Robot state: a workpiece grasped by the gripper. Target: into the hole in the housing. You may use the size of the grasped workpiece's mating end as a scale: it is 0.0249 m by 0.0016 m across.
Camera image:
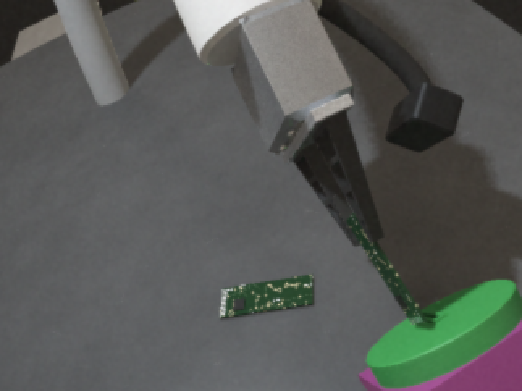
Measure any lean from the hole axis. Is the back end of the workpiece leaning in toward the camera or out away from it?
away

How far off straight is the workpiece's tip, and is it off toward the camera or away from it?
6°, toward the camera

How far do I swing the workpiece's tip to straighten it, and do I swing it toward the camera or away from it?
6°, away from the camera

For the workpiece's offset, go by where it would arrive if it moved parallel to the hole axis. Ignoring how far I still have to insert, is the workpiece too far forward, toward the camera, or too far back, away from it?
It's too far forward.

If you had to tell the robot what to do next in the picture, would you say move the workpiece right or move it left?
I'd say move it right.

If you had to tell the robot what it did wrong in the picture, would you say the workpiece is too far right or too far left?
I'd say it's too far left.

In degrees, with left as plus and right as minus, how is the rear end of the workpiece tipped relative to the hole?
+4°

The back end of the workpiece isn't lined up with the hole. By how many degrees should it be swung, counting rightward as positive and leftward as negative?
+4°

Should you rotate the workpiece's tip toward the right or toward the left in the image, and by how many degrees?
Toward the left, 4°
